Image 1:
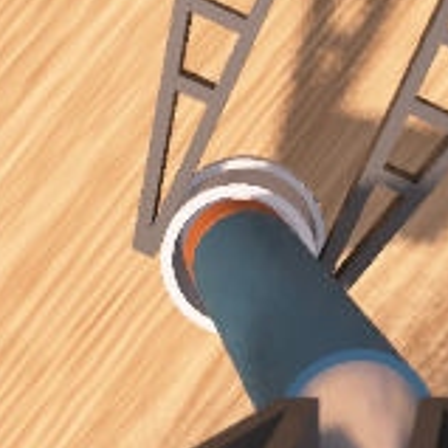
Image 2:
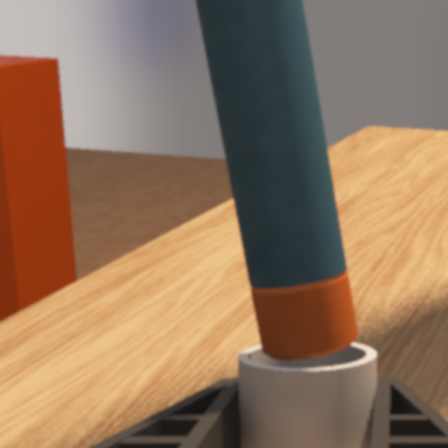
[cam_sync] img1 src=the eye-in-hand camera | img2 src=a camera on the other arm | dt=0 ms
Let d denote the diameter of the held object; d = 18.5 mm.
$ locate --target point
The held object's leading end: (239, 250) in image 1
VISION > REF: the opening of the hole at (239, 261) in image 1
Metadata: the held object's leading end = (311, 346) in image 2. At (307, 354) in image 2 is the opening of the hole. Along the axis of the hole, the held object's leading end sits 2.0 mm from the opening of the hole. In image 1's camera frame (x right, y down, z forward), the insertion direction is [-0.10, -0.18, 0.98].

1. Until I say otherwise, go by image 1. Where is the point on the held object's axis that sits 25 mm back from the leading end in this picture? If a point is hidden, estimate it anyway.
(257, 278)
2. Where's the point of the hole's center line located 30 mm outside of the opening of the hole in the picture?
(230, 295)
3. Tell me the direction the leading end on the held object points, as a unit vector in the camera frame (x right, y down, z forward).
[-0.26, -0.19, 0.95]
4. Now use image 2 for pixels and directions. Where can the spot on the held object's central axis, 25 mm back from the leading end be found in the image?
(288, 217)
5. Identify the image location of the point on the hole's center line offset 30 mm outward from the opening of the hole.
(305, 198)
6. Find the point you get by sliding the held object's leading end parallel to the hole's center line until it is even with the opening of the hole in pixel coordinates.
(311, 356)
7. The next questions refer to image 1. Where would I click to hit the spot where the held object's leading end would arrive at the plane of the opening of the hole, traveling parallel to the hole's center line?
(239, 248)
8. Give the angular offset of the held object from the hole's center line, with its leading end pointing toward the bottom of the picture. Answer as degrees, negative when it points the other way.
-1
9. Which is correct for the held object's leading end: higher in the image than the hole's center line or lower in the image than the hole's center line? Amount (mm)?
2.2 mm higher
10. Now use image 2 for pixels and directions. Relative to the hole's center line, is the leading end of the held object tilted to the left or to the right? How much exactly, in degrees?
9° right
